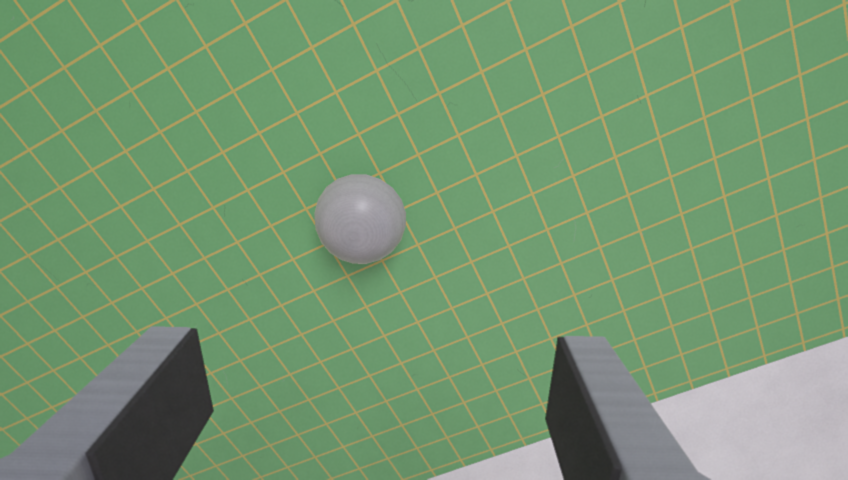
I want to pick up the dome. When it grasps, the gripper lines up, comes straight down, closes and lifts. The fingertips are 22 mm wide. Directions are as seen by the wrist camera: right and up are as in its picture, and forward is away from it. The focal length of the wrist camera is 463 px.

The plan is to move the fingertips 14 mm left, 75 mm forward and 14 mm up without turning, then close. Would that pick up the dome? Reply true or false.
false

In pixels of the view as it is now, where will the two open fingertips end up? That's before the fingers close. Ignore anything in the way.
(262, 278) and (457, 282)

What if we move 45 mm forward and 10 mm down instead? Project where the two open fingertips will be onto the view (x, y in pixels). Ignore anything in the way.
(275, 363) and (512, 369)

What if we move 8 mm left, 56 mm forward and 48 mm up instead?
(261, 180) and (481, 185)

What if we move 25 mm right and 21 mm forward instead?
(340, 348) and (625, 354)
